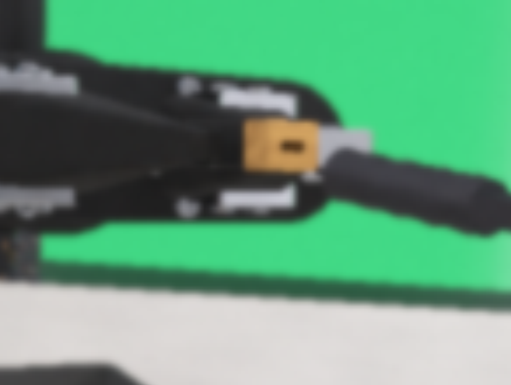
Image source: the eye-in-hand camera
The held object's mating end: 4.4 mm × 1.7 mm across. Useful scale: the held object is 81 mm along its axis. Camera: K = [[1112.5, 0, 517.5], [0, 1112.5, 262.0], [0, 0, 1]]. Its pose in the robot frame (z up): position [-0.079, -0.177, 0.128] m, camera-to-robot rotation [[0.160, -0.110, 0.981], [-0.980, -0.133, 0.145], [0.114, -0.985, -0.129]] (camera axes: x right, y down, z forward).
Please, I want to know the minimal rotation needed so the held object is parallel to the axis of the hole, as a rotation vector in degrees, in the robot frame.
[-5, 3, 0]
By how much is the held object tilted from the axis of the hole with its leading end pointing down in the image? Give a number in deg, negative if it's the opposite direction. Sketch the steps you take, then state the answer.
Leading end at (325, 170)
30 mm back along its center line: (458, 201)
If it were straight, that would be at (460, 177)
The difference has a component of 23.7 px down in the image
At about 7.29 px/mm, that's 23.7 / 7.29 = 3.3 mm
Its tail end leans asin(3.3 / 30) = 6° that way, so its leading end points up in the image
Answer: -6
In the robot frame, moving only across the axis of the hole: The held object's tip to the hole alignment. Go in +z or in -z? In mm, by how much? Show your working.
Move down in the image ≈ -3.7 mm, along [-0.03, -0.08, -1.00]
Move away from the camera ≈ 1.0 mm, along [0.83, -0.55, 0.02]
z: -3.7 × -1.0 + 1.0 × 0.02 = 3.7 mm
Answer: +z, 3.7 mm
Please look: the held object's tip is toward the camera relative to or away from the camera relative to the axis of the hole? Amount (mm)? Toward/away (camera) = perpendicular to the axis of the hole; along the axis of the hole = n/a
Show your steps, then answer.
Leading end at (325, 170), hole at (293, 146)
Gap along the axis ≈ 9.9 mm
Pushed straight in, it lands at (287, 169)
Its miss has a component of 5.2 px toward the camera
Scale that way ≈ 5.13 px/mm
Offset = 5.2 / 5.13 = 1.0 mm
Answer: toward, 1.0 mm
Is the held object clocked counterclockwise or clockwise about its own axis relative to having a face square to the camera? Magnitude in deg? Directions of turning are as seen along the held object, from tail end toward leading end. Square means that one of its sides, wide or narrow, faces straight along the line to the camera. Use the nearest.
Hard to tell from this view: probably between 23° clockwise and 13° counterclockwise. A closer look or another angle would help.
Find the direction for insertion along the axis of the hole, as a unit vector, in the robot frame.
[0.55, 0.83, -0.09]
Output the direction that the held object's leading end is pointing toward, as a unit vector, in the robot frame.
[0.55, 0.83, 0.02]
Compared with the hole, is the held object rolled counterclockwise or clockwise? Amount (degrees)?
Hard to tell from this view: probably between 27° clockwise and 10° counterclockwise. A closer look or another angle would help.
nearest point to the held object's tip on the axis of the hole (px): (331, 147)
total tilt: 6°
